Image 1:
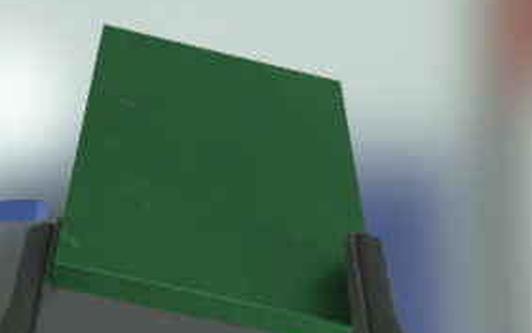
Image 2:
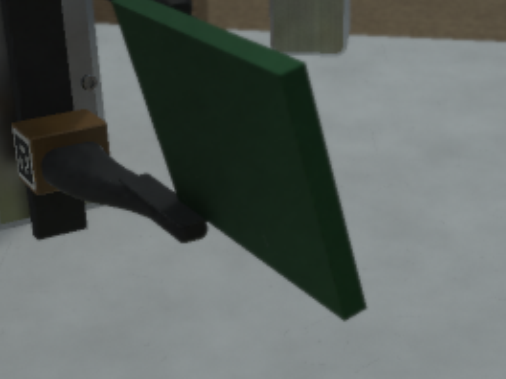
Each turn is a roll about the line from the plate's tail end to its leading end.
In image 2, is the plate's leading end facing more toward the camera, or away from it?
toward
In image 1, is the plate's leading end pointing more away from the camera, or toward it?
away
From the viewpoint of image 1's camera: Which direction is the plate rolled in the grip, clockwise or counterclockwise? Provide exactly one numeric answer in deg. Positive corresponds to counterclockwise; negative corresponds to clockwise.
-14
